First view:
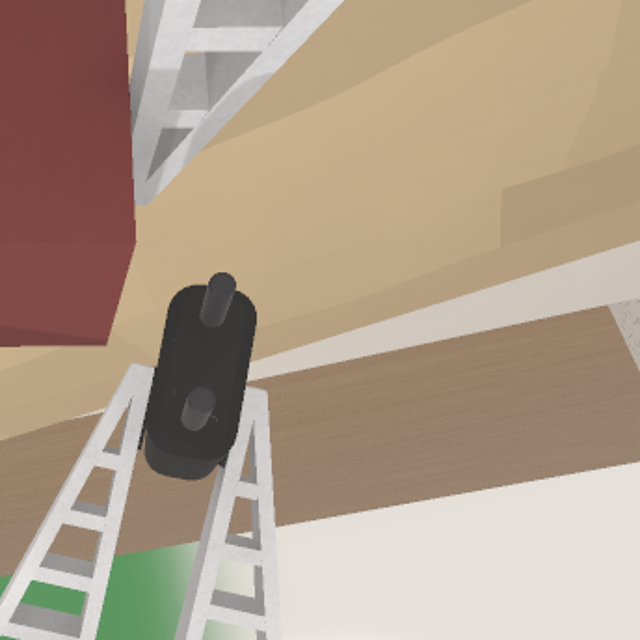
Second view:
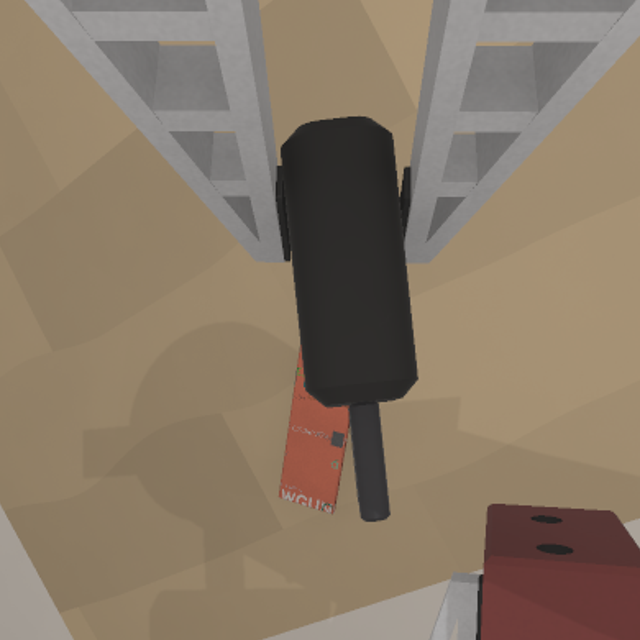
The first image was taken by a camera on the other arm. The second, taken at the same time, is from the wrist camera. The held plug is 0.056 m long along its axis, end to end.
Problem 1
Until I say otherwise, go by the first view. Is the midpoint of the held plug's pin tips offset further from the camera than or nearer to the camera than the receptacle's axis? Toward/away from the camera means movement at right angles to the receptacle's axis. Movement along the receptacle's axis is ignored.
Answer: nearer

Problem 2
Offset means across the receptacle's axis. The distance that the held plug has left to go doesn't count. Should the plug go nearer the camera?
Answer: No

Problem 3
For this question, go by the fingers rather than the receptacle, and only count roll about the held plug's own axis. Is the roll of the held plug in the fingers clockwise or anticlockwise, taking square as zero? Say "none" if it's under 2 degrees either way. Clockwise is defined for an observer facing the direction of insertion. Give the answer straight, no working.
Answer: none

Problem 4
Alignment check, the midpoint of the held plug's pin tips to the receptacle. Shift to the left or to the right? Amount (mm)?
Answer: 31 mm left

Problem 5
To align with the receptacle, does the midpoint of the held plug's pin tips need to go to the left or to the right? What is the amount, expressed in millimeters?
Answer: 31 mm left

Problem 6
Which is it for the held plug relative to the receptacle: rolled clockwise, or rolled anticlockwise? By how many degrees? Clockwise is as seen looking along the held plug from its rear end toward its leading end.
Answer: 13 degrees anticlockwise

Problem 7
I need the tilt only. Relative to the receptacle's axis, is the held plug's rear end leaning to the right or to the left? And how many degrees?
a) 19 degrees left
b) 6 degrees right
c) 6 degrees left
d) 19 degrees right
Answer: b

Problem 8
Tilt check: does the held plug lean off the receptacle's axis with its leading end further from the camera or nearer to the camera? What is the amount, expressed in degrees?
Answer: 7 degrees nearer

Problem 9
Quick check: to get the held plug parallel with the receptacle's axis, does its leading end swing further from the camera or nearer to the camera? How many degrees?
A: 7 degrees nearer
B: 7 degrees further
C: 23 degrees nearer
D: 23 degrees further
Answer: B

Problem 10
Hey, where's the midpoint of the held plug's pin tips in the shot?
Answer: [212, 340]

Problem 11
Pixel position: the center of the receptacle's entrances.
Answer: [33, 246]

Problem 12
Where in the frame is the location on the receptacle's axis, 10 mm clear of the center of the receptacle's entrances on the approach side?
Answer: [32, 274]

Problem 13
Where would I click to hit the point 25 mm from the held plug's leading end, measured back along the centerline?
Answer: [199, 377]

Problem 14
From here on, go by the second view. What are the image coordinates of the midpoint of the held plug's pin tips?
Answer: [373, 510]

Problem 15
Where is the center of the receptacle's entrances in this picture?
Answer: [550, 533]

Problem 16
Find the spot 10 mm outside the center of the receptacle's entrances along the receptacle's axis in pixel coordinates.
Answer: [553, 474]

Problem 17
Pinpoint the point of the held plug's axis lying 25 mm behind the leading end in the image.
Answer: [356, 353]

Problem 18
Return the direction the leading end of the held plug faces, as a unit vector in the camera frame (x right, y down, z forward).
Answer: [0.10, 0.99, 0.01]

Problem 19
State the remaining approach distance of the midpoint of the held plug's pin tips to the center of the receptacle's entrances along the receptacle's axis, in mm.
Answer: 5 mm

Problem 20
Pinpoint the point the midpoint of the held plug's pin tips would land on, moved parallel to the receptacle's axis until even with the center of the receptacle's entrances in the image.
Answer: [372, 542]

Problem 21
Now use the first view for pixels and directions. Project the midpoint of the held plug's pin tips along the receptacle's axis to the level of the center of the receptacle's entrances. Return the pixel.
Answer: [220, 328]

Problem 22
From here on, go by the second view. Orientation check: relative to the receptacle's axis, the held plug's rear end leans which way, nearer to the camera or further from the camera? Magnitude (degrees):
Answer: 5 degrees further

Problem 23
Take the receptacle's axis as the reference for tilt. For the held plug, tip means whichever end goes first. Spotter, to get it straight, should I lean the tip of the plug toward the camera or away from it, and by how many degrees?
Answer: Away from the camera, 5°
